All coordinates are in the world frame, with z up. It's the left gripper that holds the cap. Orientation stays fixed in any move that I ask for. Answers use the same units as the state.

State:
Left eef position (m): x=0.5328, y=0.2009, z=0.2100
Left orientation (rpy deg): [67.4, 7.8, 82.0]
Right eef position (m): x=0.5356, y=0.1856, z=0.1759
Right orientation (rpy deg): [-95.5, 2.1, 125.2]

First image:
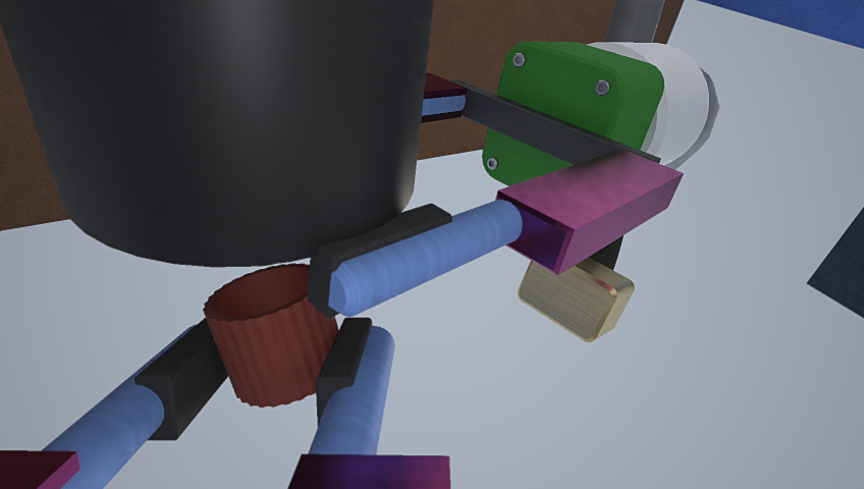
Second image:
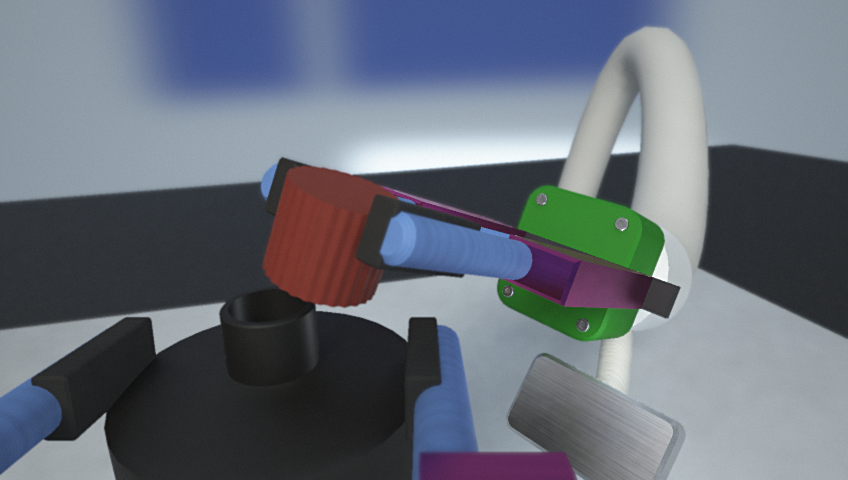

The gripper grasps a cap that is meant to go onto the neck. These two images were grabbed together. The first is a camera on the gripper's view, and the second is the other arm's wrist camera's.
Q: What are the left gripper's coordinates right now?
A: x=0.5328, y=0.2009, z=0.2100
